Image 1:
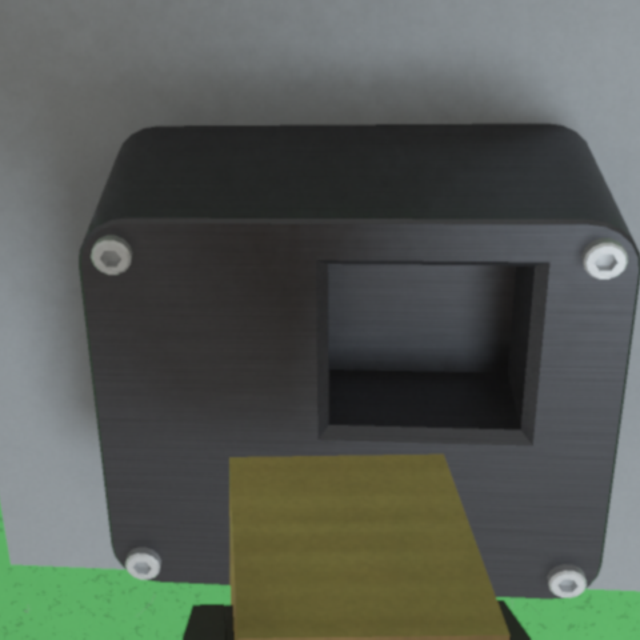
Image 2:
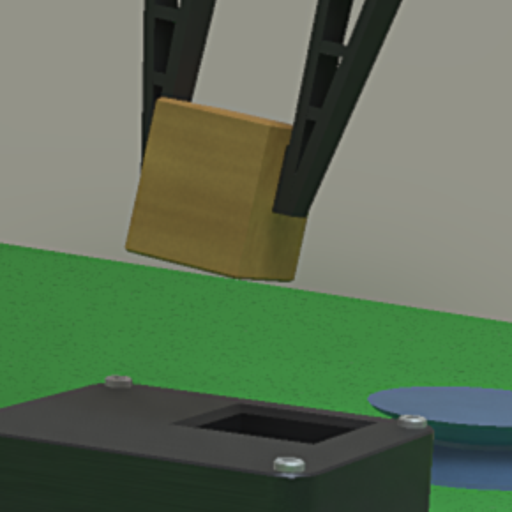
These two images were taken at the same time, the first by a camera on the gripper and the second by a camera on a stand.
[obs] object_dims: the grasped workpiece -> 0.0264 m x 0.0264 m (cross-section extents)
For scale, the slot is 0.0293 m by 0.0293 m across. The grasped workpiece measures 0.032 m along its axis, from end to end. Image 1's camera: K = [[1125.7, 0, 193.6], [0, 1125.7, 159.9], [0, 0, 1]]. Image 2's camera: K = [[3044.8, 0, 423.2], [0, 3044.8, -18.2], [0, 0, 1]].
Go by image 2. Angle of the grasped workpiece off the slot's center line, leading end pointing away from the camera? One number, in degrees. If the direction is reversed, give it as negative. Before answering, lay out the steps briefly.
If it were straight, the grasped workpiece would be seen about 83° from end-on
It's seen about 86° from end-on
Its rear end leans 86 - 83 = 3° farther from the camera, so its leading end points closer to the camera
So: -3

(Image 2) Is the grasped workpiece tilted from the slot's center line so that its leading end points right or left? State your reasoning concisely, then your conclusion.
Leading end at x=209, y=267
30 mm back along its center line: x=240, y=124
If it were straight, that would be at x=218, y=122
The difference has a component of 22.4 px right
At about 4.87 px/mm, that's 22.4 / 4.87 = 4.6 mm
Its rear end leans asin(4.6 / 30) = 9° that way, so its leading end points left
So: left

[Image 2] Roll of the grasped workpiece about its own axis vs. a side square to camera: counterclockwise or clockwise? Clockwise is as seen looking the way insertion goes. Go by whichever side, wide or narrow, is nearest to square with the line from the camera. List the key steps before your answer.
Across its leading end, its midline runs from x=157, y=254 to x=262, y=280
Square to the camera, that would run from x=149, y=254 to x=268, y=280
So it's rolled about 27° clockwise
So: clockwise

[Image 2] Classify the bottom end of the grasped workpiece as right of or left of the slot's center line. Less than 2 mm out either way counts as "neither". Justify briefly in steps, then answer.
Leading end at x=209, y=267, slot at x=274, y=423
Gap along the axis ≈ 31.3 mm
Pushed straight in, it lands at x=200, y=418
Its miss has a component of 74.8 px left
Scale that way ≈ 4.86 px/mm
Offset = 74.8 / 4.86 = 15.4 mm
So: left

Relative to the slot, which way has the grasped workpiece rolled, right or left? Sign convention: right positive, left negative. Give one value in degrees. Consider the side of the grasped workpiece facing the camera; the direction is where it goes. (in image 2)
-2

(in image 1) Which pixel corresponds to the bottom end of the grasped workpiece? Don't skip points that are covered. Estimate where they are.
x=333, y=541

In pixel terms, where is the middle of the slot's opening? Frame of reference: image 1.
x=427, y=355

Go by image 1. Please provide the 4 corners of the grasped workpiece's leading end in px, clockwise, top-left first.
x=234, y=458, x=436, y=455, x=426, y=620, x=235, y=622

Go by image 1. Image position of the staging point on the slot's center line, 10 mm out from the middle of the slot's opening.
x=433, y=398

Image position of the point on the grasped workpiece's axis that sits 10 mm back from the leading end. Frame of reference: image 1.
x=343, y=595

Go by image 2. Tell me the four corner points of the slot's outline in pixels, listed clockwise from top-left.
x=178, y=423, x=242, y=404, x=368, y=422, x=309, y=442

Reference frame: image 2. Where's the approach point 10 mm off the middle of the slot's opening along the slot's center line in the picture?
x=277, y=374

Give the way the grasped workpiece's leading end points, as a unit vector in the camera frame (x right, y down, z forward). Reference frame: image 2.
[-0.21, 0.98, -0.03]

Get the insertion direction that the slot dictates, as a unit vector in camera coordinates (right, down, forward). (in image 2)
[-0.06, 1.00, 0.03]

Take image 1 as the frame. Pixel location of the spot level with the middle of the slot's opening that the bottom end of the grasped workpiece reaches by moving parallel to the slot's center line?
x=333, y=389

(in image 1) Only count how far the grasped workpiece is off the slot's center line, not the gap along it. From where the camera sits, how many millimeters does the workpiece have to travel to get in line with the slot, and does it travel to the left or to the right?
14.3 mm, to the right
